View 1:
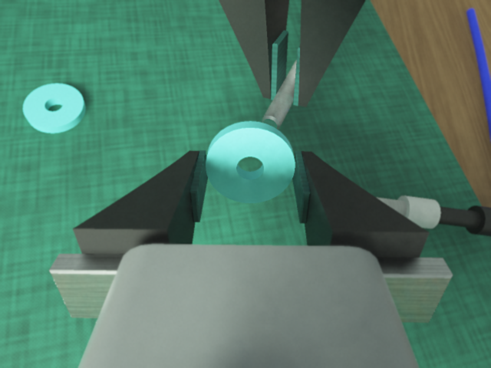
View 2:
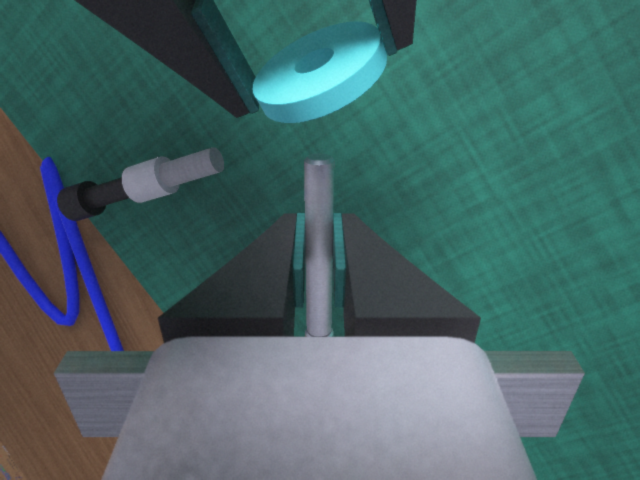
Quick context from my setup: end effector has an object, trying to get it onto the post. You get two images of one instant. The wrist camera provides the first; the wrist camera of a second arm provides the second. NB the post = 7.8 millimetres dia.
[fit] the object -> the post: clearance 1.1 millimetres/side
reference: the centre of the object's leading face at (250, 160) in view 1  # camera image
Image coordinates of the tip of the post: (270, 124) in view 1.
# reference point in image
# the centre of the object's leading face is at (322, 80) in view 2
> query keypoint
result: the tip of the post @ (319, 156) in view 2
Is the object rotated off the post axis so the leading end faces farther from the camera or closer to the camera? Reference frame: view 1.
farther
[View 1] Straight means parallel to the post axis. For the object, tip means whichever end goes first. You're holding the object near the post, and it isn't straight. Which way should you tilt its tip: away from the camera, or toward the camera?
toward
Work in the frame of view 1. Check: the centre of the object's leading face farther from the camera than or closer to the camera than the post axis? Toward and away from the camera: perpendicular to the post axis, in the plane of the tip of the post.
farther
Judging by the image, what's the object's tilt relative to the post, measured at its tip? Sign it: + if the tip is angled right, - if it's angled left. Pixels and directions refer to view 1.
-14.4°
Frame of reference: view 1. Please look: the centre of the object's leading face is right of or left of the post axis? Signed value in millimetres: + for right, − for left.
0
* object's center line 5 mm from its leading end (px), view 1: (250, 167)
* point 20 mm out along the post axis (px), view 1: (250, 160)
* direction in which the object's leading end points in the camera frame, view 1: [0.02, -0.57, 0.82]
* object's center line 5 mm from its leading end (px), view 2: (314, 62)
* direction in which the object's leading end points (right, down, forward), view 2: [0.38, 0.64, 0.67]
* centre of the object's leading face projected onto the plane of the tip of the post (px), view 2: (322, 154)
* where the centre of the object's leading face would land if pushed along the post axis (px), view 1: (268, 128)
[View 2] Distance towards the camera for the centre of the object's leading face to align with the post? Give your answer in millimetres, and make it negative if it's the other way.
2
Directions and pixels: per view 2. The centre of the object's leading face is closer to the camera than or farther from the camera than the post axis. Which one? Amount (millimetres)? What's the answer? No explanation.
farther, 2 mm
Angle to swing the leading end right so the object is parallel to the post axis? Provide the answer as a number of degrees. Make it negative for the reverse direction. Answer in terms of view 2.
-22.5
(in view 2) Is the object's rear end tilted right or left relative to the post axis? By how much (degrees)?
left, 22.5°
